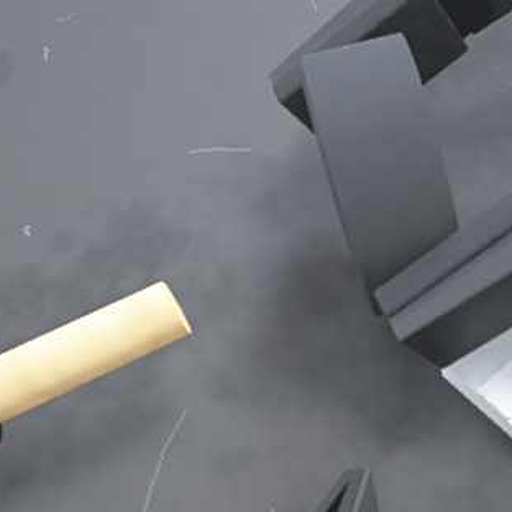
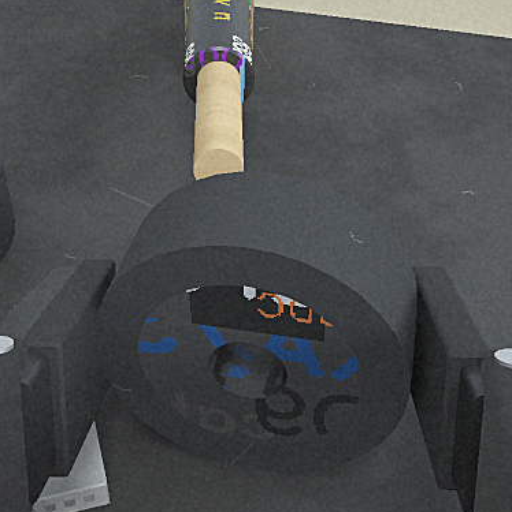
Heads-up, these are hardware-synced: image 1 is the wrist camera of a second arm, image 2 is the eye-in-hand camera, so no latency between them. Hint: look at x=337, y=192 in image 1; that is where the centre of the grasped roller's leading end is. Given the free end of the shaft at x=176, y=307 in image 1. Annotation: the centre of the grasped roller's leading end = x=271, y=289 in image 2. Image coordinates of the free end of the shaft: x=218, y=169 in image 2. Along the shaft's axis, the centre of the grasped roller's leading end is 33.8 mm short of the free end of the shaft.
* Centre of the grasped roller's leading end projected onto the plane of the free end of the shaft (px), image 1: x=160, y=272
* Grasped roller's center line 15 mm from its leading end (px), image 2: x=251, y=355

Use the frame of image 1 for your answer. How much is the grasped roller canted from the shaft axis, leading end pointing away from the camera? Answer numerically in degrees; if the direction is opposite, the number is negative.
9

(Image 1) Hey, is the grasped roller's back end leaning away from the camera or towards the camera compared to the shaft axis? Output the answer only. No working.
Towards
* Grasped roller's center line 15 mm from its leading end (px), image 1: x=417, y=172
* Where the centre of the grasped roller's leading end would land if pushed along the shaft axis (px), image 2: x=263, y=169
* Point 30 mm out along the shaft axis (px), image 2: x=218, y=274

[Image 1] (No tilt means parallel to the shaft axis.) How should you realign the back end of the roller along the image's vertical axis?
Tilt it up

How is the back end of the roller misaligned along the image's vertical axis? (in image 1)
Tilted down
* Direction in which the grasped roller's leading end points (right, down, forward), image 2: [0.21, -0.62, 0.75]

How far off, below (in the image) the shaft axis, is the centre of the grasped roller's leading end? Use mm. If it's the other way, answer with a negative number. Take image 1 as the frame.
-6.4
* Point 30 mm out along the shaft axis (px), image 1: x=337, y=233

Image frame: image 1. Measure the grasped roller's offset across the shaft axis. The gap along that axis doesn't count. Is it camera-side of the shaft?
No.

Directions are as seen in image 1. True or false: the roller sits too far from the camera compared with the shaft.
True
